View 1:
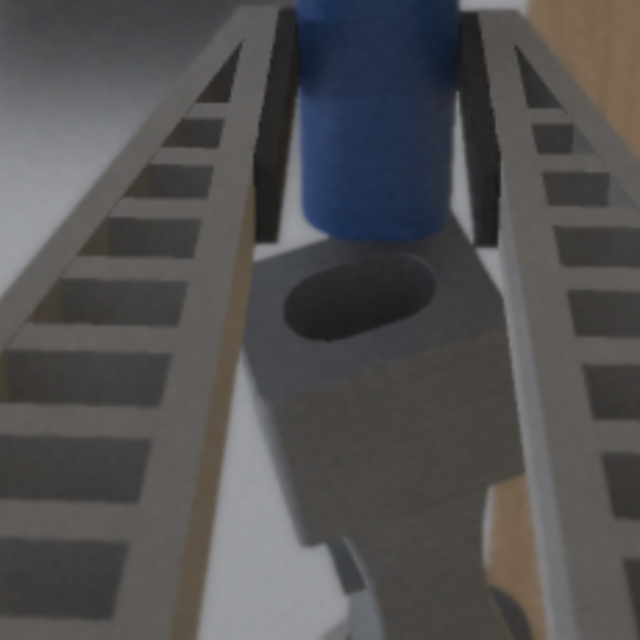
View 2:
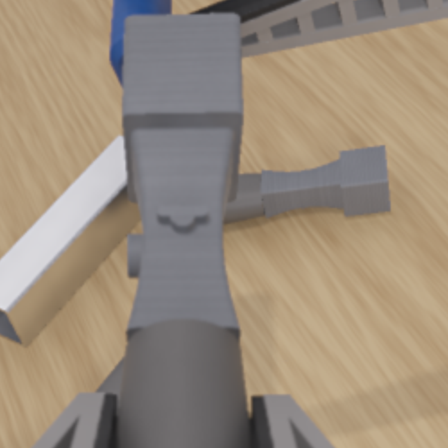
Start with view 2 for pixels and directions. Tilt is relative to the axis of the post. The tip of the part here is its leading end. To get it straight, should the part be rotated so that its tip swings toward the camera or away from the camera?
Away from the camera

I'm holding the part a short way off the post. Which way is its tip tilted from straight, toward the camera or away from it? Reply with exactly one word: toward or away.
toward

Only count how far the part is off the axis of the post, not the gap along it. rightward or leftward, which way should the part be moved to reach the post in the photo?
leftward

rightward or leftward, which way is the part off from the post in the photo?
rightward

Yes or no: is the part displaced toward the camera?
Yes

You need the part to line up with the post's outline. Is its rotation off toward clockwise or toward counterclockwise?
It's off toward clockwise.

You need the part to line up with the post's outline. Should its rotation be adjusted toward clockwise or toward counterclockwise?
It should be adjusted toward counterclockwise.
